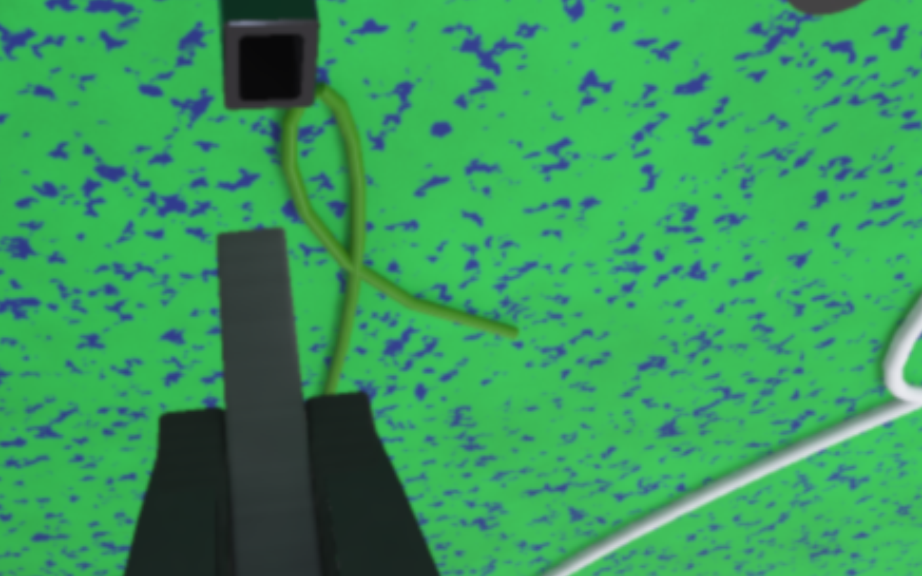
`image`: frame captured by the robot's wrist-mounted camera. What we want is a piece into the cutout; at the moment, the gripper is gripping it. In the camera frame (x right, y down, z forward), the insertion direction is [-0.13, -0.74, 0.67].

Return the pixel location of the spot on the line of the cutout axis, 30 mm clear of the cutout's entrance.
[287, 223]
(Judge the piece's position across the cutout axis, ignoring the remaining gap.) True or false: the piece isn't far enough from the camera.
False
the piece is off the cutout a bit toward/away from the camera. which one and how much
away, 2.8 mm
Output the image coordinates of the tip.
[253, 260]
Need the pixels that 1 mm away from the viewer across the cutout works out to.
4.7
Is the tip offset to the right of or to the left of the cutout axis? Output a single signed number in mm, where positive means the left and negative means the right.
5.0
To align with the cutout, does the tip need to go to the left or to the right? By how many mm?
5.0 mm right
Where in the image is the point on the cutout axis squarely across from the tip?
[289, 244]
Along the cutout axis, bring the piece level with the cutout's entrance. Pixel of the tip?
[239, 84]
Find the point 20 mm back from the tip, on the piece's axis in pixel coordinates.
[263, 392]
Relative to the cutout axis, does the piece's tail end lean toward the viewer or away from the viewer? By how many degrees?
2 deg toward
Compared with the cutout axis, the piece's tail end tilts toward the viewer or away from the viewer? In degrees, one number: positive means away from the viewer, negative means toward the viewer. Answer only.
-2
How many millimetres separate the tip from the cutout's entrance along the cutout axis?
33.5 mm
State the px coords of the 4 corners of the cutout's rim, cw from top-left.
[238, 35], [304, 33], [301, 99], [238, 101]
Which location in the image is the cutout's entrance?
[270, 68]
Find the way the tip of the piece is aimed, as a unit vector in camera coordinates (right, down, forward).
[-0.13, -0.71, 0.69]
